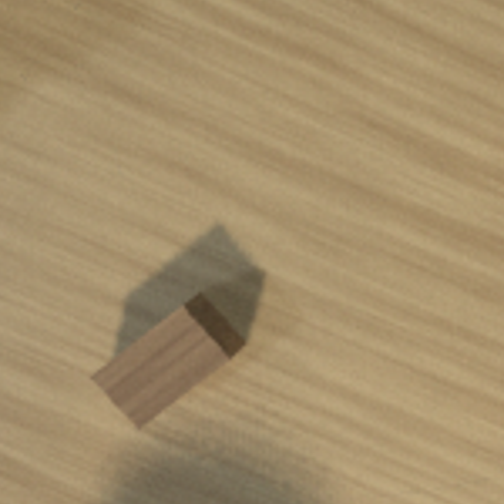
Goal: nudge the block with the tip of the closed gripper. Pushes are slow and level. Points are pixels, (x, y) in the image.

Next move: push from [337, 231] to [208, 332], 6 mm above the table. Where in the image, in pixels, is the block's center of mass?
[169, 360]

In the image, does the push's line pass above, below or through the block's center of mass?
Through it

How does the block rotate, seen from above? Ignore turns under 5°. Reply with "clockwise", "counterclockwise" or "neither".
neither
